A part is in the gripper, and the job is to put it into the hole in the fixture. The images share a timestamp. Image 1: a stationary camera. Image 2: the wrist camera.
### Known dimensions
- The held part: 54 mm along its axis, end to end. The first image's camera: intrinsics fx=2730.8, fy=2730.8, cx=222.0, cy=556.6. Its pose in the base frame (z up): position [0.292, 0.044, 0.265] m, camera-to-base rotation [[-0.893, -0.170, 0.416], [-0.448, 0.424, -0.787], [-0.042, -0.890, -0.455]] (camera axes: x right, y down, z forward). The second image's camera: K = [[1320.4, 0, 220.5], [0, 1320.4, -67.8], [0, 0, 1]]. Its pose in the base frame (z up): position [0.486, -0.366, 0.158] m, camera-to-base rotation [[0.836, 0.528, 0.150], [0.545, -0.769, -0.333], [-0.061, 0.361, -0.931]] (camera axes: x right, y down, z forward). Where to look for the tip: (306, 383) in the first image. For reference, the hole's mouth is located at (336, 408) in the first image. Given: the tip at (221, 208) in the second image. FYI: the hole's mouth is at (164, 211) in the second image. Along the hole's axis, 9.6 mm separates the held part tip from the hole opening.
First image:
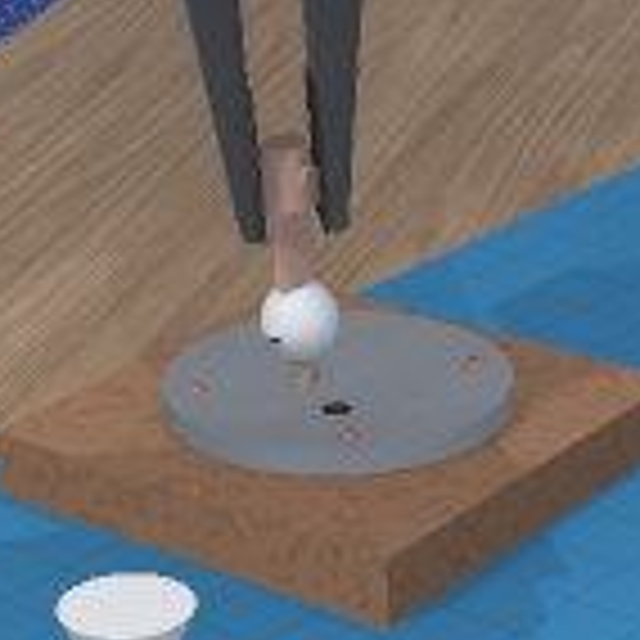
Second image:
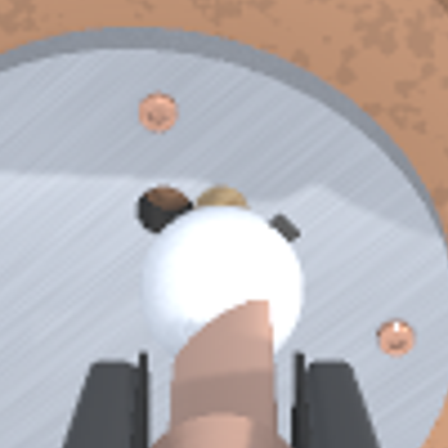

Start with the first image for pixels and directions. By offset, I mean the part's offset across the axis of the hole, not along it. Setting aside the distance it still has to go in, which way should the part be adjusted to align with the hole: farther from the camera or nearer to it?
Farther
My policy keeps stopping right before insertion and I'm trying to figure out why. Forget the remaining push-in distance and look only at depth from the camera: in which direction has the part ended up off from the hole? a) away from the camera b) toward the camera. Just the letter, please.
b
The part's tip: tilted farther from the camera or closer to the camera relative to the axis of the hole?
farther
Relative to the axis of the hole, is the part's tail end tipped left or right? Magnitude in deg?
left, 3°
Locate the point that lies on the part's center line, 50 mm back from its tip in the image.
(285, 162)
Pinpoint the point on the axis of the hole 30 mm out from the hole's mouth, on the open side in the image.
(333, 279)
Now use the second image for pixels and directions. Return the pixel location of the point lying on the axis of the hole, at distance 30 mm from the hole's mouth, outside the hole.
(134, 379)
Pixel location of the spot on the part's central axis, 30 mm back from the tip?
(221, 386)
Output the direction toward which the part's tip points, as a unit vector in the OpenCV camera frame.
[0.00, -0.34, 0.94]
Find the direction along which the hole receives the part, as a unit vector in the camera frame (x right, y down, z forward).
[0.06, -0.36, 0.93]
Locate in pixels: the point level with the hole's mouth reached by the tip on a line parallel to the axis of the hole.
(226, 163)
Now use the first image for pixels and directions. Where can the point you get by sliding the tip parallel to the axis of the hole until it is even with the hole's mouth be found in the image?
(307, 424)
